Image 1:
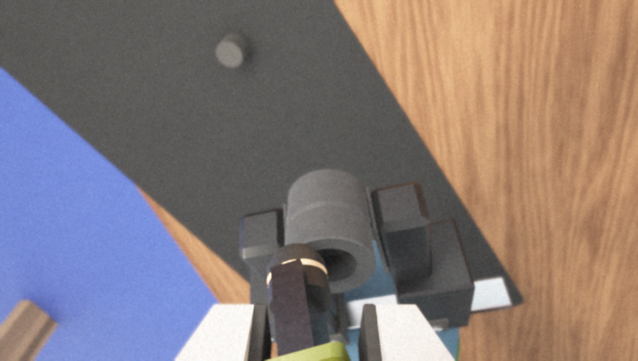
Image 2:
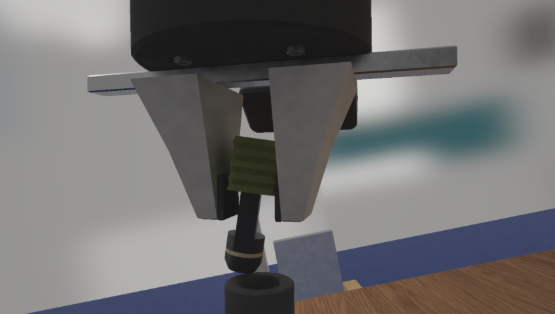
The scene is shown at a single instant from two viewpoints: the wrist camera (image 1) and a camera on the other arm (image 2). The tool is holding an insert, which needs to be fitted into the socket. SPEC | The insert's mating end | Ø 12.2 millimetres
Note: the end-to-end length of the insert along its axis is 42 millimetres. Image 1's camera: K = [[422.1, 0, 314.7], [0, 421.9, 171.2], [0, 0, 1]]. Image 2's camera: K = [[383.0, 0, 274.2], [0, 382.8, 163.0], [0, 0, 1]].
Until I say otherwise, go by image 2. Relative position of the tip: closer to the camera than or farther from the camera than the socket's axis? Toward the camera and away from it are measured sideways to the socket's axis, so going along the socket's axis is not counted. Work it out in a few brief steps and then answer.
Image 2: tip at [242, 268], socket at [259, 281]
Image 1: tip at [294, 257], socket at [329, 268]
Let g be the gap along the axis, d the offset away from image 2's camera, and s the offset to the right in image 2
s ≈ -5.3 mm
In image 2 it looks 4.3 mm out along the axis: 0.95 g + 0.31 d + 0.01 s = 4.3
In image 1 it looks -2.4 mm out along the axis: 0.8 g - 0.57 d - 0.17 s = -2.4
Solving: g = 1.8 mm, d = 8.4 mm
Answer: Farther

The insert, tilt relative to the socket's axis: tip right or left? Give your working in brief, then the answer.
Tip at [242, 268]
30 mm back along its center line: [254, 176]
If it were straight, that would be at [240, 175]
The difference has a component of 13.6 px right
At about 3.11 px/mm, that's 13.6 / 3.11 = 4.4 mm
Its back end leans asin(4.4 / 30) = 8° that way, so its tip points left
Answer: Left

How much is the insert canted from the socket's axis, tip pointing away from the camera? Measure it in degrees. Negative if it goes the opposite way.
2

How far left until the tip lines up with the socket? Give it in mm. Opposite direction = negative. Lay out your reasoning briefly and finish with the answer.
Tip at [242, 268], socket at [259, 281]
Gap along the axis ≈ 1.9 mm
Pushed straight in, it lands at [242, 274]
Its miss has a component of 17.0 px left
Scale that way ≈ 3.19 px/mm
Offset = 17.0 / 3.19 = 5.3 mm
Answer: -5.3
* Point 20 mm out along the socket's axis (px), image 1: [332, 354]
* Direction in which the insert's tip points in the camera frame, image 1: [-0.15, -0.63, 0.76]
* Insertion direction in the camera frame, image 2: [0.01, 1.00, 0.01]
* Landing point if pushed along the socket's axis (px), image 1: [294, 250]

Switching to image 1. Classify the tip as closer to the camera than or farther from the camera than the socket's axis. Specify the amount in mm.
6.2 mm closer

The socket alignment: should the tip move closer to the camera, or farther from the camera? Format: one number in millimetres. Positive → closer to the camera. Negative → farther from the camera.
-6.2

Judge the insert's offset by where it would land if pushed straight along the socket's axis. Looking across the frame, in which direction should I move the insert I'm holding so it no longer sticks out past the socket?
To the right.

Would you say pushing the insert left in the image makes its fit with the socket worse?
Yes
